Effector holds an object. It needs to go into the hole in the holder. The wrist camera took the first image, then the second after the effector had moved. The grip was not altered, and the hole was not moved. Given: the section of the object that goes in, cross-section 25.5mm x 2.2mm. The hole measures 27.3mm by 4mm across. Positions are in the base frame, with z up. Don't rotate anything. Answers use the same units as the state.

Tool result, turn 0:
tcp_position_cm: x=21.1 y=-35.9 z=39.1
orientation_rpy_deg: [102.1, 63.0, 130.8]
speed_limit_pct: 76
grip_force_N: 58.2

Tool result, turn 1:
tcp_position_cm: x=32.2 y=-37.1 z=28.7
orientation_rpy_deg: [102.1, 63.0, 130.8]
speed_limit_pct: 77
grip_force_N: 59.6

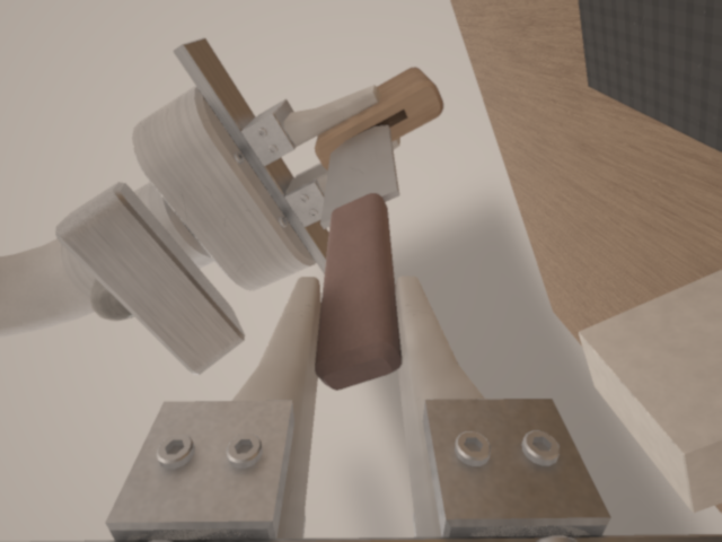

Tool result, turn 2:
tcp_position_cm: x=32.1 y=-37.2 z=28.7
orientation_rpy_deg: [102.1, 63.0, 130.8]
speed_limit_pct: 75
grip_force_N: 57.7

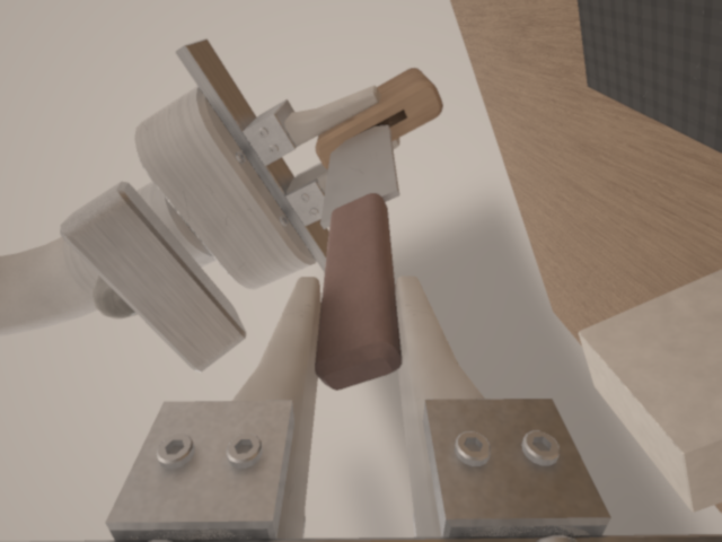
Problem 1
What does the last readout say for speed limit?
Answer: 75%
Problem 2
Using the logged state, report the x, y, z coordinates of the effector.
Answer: x=32.1 y=-37.2 z=28.7
